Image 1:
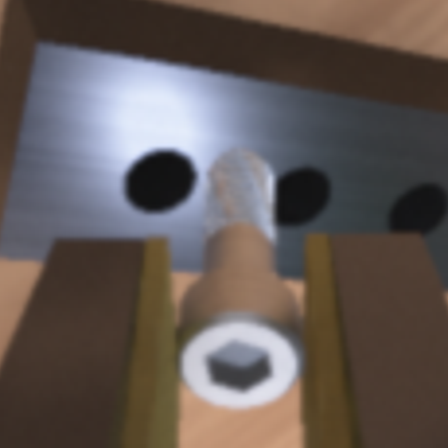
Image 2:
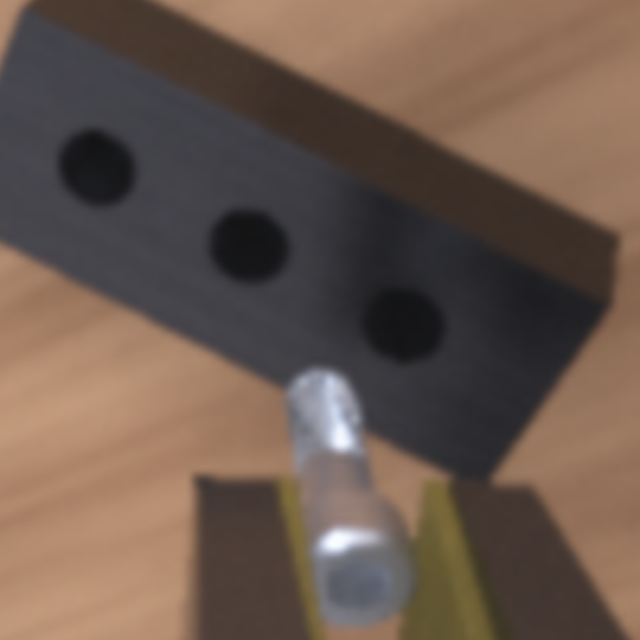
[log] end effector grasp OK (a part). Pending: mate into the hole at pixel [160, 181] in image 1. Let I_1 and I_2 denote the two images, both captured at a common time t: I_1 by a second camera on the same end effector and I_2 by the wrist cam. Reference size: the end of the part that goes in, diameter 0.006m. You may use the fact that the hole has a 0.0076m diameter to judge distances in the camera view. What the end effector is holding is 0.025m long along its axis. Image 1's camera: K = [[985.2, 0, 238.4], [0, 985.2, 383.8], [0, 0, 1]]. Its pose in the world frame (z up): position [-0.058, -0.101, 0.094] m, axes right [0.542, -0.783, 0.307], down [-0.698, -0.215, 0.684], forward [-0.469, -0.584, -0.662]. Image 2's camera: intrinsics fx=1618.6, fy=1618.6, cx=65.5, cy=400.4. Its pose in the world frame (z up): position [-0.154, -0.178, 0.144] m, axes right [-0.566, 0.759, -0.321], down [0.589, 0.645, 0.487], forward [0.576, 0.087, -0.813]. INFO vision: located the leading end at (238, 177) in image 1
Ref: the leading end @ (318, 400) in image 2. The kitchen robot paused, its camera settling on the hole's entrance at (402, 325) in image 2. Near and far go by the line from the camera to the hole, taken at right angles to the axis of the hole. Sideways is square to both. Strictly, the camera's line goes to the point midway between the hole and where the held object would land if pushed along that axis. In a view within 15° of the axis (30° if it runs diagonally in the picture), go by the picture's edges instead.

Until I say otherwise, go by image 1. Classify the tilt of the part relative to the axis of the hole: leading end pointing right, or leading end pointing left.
right

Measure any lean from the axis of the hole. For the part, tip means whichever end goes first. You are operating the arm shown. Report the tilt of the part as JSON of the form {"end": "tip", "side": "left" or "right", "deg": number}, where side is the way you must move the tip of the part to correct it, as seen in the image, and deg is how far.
{"end": "tip", "side": "left", "deg": 16}

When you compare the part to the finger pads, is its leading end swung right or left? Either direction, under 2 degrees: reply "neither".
neither

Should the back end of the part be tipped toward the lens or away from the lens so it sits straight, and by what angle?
Away from the lens, 8°

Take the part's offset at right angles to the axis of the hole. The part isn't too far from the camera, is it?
No, it isn't.
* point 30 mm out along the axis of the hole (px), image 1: (260, 396)
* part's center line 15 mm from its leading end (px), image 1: (238, 281)
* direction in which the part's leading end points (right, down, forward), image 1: [0.00, -0.69, 0.72]
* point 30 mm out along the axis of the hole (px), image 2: (340, 510)
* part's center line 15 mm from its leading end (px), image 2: (340, 505)
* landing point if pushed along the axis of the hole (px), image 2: (335, 357)
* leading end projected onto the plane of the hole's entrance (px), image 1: (213, 132)

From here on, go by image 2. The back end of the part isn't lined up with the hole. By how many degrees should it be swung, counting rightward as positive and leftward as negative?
-18°

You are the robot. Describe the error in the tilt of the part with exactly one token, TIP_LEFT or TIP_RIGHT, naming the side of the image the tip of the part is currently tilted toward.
TIP_LEFT
